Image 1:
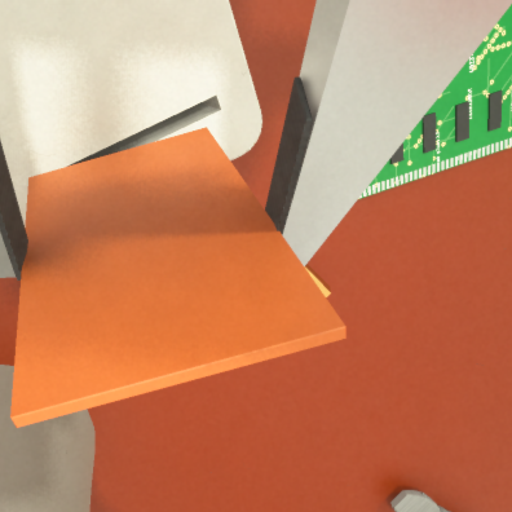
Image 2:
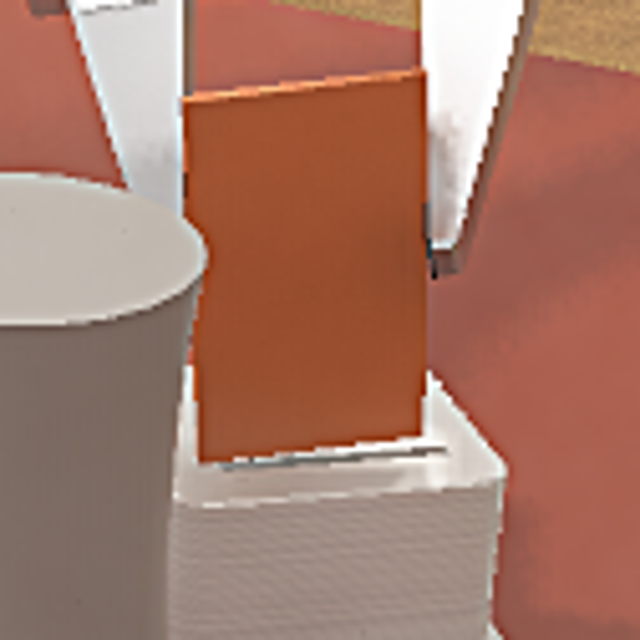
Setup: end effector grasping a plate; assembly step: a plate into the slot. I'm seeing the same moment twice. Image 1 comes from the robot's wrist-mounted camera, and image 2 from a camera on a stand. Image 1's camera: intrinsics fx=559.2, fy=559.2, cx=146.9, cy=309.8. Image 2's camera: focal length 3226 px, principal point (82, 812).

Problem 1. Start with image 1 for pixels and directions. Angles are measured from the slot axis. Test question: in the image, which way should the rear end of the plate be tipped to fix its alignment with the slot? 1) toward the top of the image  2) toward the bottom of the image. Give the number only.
1
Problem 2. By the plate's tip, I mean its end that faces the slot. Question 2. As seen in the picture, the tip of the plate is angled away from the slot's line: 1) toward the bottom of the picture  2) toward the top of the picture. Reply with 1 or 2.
2
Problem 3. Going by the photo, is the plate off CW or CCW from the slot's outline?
It's off 7° CW.
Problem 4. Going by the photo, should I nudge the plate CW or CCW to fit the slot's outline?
Nudge it 7° CCW.
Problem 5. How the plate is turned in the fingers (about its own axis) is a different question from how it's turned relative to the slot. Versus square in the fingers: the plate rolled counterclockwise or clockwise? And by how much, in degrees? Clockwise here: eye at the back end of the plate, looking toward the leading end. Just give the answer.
Counterclockwise, 12 degrees
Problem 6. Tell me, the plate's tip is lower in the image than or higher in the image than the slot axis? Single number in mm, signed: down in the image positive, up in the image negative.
+2.8
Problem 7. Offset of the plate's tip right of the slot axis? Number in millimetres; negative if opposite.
-5.0
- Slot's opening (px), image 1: (134, 142)
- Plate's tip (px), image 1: (118, 156)
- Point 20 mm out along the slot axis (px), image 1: (151, 155)
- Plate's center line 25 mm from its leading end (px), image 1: (129, 196)
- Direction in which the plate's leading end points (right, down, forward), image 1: [-0.14, -0.58, 0.80]
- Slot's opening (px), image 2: (334, 458)
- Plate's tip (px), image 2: (310, 448)
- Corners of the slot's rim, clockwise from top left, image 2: (218, 463), (442, 445), (448, 454), (224, 471)
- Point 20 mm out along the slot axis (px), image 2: (342, 372)
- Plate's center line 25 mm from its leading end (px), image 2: (309, 349)
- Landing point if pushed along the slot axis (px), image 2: (309, 462)
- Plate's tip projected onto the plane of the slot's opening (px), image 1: (116, 154)
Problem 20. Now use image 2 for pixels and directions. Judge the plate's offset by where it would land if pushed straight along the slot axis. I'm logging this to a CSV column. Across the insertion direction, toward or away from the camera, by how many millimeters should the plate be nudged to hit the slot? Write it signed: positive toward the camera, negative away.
-2.6
